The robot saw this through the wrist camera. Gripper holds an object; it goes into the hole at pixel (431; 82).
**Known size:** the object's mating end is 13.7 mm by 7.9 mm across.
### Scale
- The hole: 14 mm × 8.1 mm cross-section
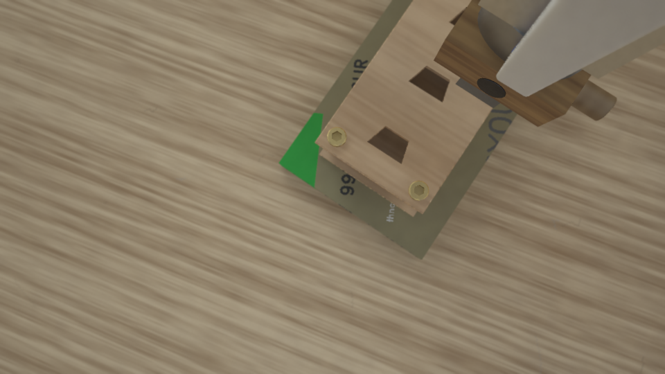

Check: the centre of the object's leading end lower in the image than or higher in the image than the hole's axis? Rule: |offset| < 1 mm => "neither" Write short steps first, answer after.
Tip at [480, 86], hole at [431, 82]
Gap along the axis ≈ 13.7 mm
Pushed straight in, it lands at [468, 100]
Its miss has a component of 18.6 px down in the image
Scale that way ≈ 2.82 px/mm
Offset = 18.6 / 2.82 = 6.6 mm
So: lower

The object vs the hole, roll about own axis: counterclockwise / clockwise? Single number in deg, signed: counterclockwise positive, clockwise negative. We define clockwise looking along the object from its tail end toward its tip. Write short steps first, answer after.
Across its tip, its midline runs from [463, 74] to [498, 97]
Matched to the hole, that would run from [463, 74] to [498, 97]
So it's rolled about 0°
So: 0

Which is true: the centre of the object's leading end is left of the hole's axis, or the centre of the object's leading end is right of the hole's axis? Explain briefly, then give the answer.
Tip at [480, 86], hole at [431, 82]
Gap along the axis ≈ 13.7 mm
Pushed straight in, it lands at [468, 100]
Its miss has a component of 35.6 px right
Scale that way ≈ 2.95 px/mm
Offset = 35.6 / 2.95 = 12.1 mm
So: right
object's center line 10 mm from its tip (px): [491, 75]
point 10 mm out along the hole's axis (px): [438, 70]
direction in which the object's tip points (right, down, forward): [0.04, 0.07, 1.00]
